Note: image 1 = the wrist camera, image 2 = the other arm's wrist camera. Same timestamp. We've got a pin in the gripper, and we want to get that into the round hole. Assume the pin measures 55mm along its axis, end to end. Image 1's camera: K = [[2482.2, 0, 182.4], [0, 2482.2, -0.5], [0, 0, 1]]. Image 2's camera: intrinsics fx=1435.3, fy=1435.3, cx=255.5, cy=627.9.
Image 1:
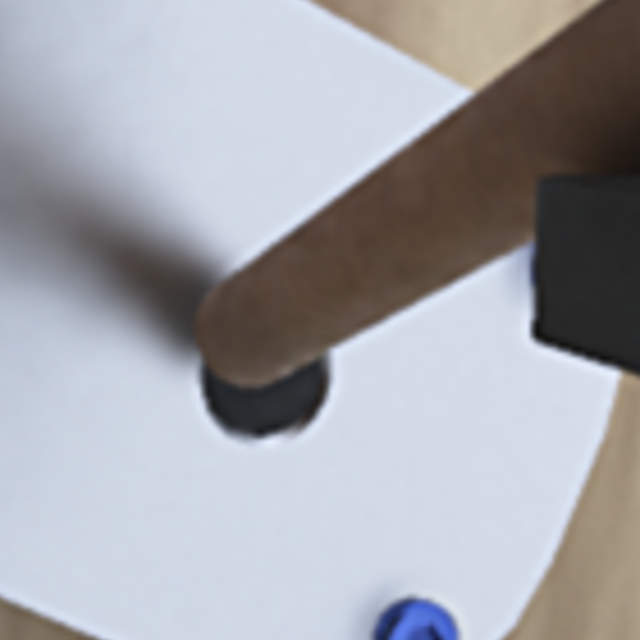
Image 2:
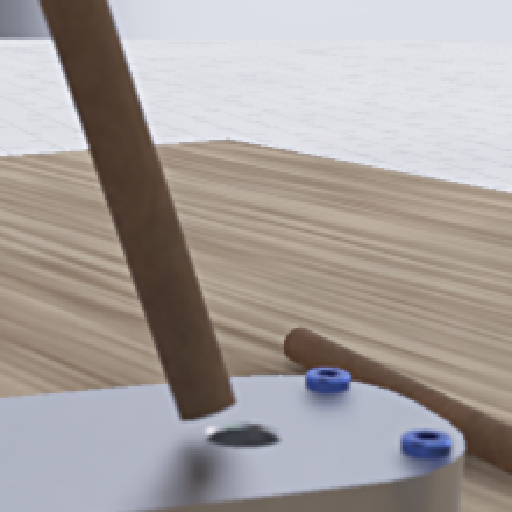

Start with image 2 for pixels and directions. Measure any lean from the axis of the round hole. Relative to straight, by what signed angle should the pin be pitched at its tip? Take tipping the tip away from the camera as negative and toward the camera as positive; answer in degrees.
-4°
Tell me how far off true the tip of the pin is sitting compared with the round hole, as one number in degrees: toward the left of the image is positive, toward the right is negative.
-19°
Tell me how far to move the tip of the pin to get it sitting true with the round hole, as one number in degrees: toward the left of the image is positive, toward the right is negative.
19°
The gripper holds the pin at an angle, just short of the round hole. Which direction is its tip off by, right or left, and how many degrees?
Right, 19 degrees
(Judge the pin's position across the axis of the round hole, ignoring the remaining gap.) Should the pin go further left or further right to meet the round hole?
right
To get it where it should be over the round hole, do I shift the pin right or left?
right
